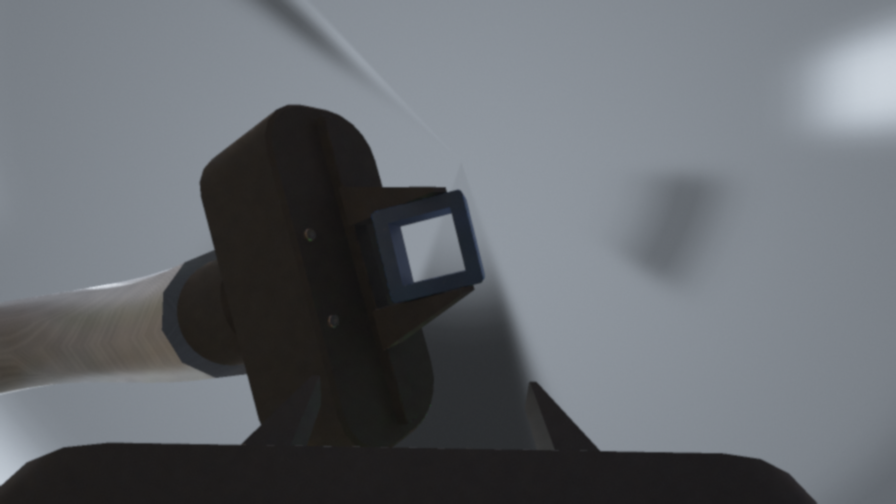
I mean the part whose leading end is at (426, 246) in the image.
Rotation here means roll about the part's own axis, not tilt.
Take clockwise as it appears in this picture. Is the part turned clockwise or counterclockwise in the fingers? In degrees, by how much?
Clockwise, 2 degrees
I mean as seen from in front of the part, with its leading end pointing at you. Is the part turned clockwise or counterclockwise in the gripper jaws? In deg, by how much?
Clockwise, 2 degrees
